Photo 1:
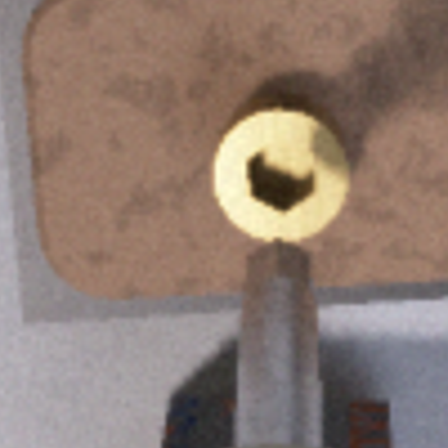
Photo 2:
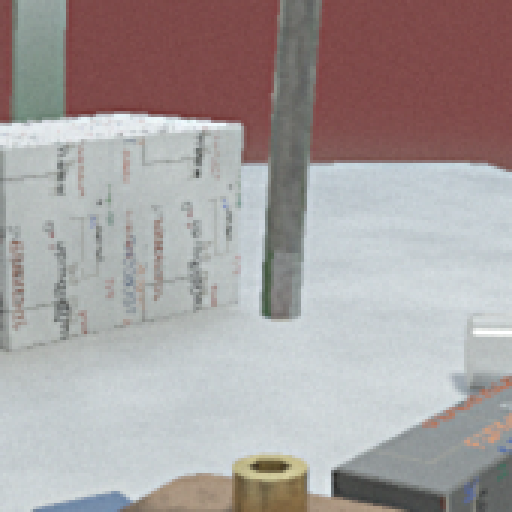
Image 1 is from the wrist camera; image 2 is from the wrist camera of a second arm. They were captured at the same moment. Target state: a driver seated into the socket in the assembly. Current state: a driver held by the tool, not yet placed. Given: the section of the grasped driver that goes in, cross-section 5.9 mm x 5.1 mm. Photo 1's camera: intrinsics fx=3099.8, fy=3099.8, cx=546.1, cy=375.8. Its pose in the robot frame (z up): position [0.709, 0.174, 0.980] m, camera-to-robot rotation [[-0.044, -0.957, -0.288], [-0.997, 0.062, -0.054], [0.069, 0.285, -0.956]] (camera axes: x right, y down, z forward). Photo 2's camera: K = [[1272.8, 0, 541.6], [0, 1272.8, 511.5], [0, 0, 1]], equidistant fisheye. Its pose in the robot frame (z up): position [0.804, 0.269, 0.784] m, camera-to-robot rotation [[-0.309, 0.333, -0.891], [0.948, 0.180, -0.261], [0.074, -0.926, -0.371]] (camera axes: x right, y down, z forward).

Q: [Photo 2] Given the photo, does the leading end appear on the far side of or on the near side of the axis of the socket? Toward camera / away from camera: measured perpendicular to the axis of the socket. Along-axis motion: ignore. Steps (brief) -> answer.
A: Photo 2: leading end at (280, 318), socket at (270, 466)
Photo 1: leading end at (279, 270), socket at (281, 176)
Let g be the gap along the axis, d the offset away from photo 2's camera, and s the offset to the right in photo 2
s ≈ 1.3 mm
In photo 2 it looks 21.4 mm out along the axis: 0.94 g + 0.35 d = 21.4
In photo 1 it looks 7.4 mm out along the axis: 0.22 g + 0.79 d + 0.58 s = 7.4
Solving: g = 21.9 mm, d = 2.3 mm
Final answer: far side
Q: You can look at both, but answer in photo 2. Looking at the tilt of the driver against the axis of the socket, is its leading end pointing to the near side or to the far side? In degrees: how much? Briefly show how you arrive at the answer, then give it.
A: If it were straight, the driver would be seen about 76° from end-on
It's seen about 80° from end-on
Its back end leans 80 - 76 = 4° to the far side, so its leading end points to the near side
Final answer: 4° to the near side
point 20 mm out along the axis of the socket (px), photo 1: (278, 232)
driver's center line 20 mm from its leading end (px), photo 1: (278, 357)
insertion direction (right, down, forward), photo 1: [-0.07, -0.29, 0.96]
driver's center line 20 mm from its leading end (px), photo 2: (287, 180)
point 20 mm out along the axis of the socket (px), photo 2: (270, 335)
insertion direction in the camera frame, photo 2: [-0.07, 0.93, 0.37]
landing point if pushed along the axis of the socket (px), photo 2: (278, 460)
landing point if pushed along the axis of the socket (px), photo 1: (283, 205)
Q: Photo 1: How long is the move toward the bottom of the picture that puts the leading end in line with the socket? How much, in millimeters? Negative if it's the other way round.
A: -2.6
